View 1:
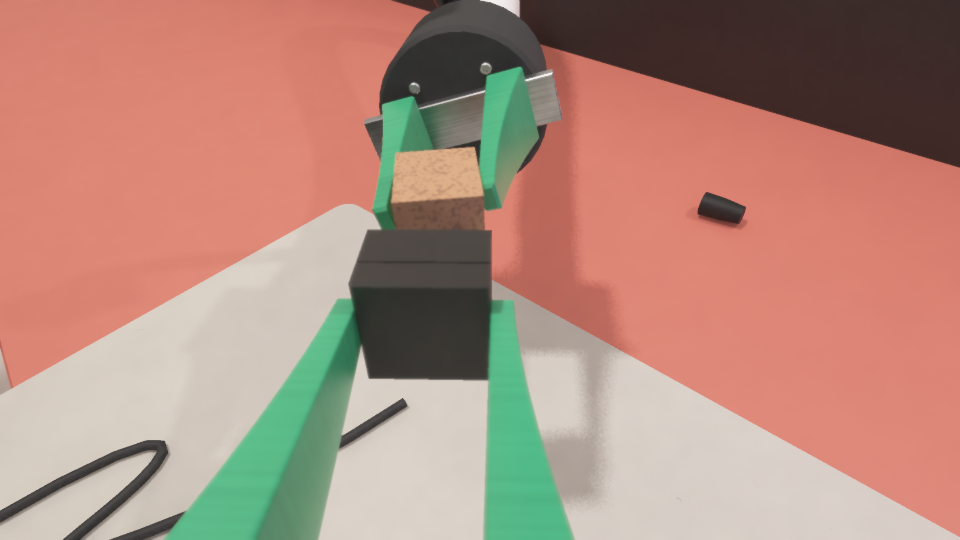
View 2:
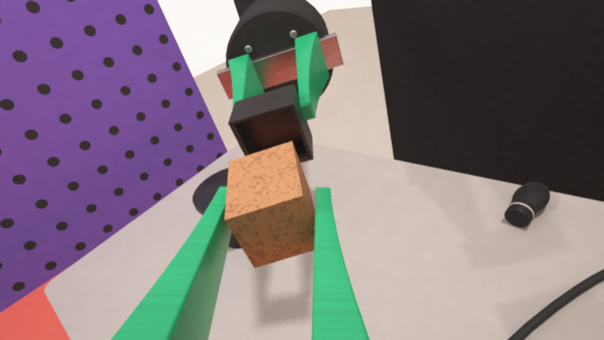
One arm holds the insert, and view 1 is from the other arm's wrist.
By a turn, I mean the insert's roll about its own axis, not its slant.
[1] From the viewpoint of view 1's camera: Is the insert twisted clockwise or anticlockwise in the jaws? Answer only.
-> Clockwise
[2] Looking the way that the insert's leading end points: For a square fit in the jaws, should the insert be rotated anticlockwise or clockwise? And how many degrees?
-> Clockwise, 15 deg
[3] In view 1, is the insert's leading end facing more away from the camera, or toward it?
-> Toward
